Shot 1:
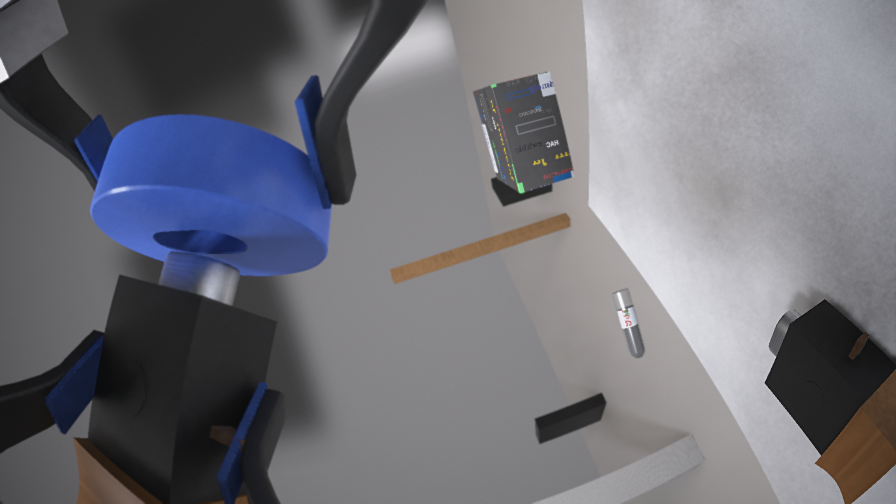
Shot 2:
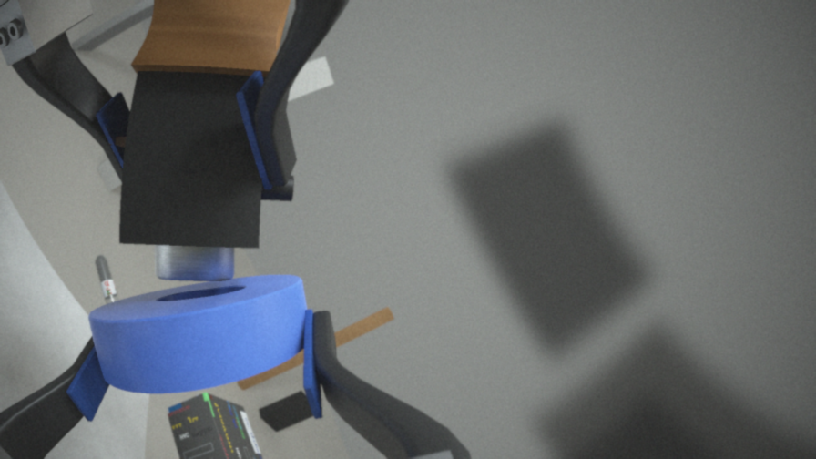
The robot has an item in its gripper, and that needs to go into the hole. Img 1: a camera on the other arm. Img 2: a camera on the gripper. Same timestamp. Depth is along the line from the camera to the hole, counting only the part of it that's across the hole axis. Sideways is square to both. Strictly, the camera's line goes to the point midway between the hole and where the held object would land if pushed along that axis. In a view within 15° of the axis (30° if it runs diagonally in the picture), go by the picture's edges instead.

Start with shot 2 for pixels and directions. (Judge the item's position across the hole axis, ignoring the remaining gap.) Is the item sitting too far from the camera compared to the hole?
Yes
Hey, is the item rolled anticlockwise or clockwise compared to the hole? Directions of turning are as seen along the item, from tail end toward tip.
Anticlockwise
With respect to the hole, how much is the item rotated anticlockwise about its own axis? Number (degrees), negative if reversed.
13
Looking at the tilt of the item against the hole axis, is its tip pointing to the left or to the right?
Left
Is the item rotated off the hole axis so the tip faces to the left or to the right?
Left
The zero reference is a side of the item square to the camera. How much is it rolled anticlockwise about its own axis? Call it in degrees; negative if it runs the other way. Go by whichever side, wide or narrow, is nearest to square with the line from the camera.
-9
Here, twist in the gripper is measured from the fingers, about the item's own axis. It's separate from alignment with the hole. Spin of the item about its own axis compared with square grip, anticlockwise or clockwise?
Anticlockwise
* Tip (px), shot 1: [203, 261]
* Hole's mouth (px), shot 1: [198, 243]
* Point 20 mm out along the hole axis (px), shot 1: [188, 319]
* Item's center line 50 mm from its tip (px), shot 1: [165, 447]
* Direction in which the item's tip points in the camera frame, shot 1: [0.16, -0.94, 0.30]
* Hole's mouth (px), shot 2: [200, 293]
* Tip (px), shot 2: [194, 277]
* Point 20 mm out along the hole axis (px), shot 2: [189, 224]
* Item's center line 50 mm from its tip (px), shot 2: [205, 108]
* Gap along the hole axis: 4.6 mm
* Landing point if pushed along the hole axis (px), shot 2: [197, 293]
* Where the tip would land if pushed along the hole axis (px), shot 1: [206, 244]
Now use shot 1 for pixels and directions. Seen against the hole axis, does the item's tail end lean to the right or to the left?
Left
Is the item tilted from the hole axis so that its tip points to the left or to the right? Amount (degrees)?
Right, 8°
